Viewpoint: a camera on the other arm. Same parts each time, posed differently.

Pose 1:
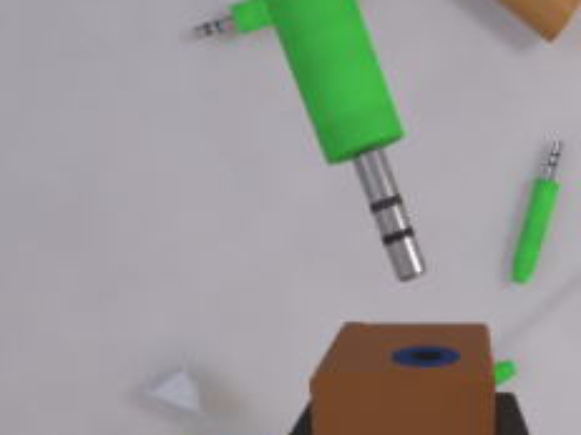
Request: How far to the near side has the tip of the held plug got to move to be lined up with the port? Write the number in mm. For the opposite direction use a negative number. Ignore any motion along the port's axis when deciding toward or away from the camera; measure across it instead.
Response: -3.1
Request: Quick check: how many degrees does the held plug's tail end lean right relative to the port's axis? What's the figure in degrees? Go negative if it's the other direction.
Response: -20
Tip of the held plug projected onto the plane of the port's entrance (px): [415, 364]

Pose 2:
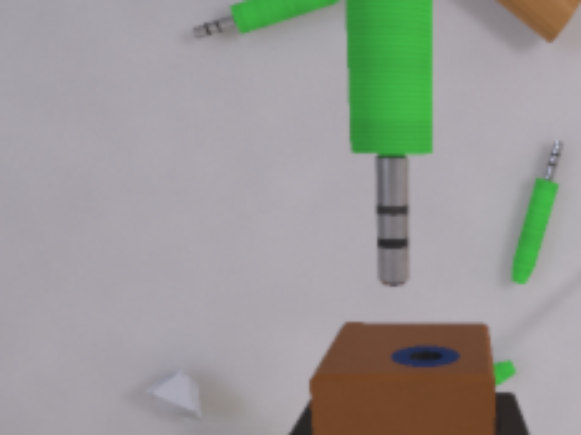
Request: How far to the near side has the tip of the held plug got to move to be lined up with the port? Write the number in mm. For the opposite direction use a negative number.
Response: 0.0
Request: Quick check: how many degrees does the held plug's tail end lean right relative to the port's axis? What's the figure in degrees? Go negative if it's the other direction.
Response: +1
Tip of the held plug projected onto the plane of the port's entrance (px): [395, 356]

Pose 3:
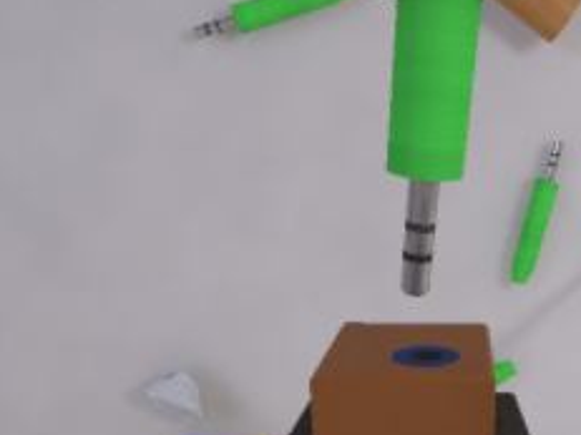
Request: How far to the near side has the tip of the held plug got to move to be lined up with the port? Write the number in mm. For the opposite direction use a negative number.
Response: +4.6
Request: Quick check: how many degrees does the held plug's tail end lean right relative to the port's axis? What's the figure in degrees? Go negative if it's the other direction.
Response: +6
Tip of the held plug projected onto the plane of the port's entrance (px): [415, 344]

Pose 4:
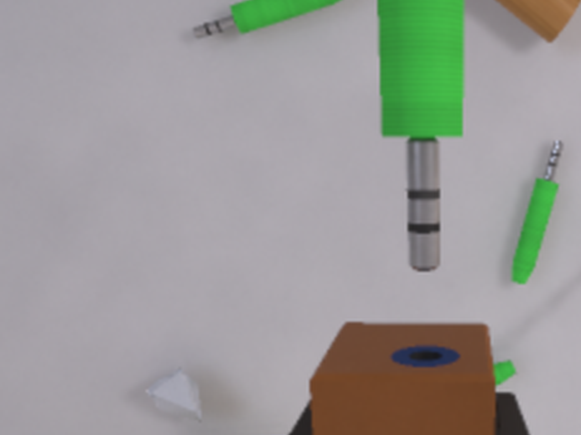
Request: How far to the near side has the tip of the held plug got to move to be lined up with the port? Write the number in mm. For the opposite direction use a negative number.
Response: 0.0
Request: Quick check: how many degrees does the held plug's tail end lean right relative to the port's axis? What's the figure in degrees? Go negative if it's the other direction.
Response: 0
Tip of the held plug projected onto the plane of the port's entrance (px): [425, 356]

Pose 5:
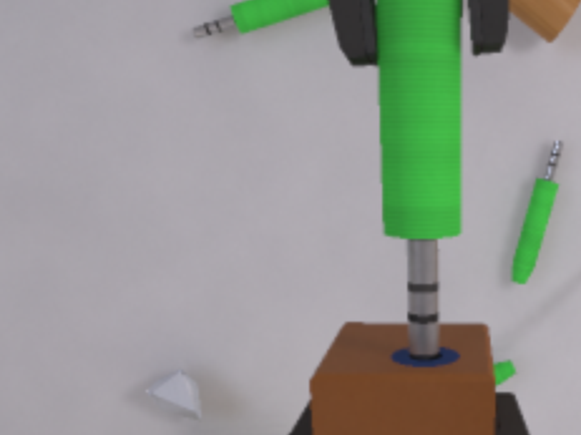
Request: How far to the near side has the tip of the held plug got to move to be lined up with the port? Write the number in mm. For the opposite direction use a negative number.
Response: 0.0
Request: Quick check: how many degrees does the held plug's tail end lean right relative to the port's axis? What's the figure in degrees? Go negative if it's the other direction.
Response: 0
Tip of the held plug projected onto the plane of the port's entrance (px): [423, 356]
